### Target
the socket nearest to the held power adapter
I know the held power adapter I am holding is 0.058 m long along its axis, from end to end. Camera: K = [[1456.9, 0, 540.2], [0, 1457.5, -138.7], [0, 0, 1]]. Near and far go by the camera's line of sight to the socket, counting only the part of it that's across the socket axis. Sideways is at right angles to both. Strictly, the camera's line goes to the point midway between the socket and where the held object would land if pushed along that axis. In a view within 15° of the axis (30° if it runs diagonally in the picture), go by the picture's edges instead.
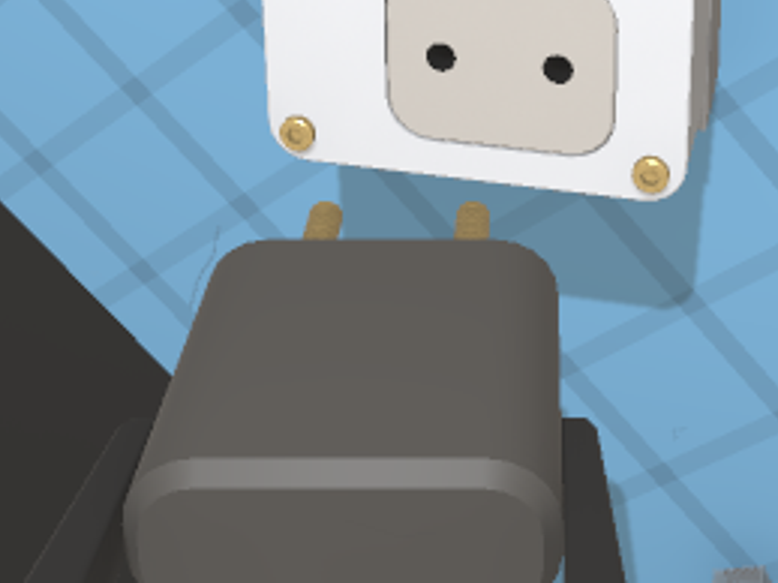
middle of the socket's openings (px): (498,63)
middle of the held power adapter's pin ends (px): (400,213)
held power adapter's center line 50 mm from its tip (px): (352,487)
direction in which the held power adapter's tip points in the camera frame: [0.00, -0.30, 0.95]
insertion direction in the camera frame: [0.22, -0.29, 0.93]
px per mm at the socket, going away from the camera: 5.6
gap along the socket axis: 44.7 mm
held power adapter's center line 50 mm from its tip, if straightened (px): (243,479)
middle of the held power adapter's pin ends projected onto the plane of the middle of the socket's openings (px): (486,67)
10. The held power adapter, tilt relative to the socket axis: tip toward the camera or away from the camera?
away
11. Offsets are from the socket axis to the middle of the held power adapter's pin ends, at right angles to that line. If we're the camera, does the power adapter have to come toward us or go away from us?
toward us
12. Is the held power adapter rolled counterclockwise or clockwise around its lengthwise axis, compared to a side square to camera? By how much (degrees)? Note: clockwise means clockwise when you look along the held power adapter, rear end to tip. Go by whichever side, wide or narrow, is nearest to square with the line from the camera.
counterclockwise, 10 deg
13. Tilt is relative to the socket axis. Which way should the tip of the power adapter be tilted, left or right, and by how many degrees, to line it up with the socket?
Right, 11 degrees
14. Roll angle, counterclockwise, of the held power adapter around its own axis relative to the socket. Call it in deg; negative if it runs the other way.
0
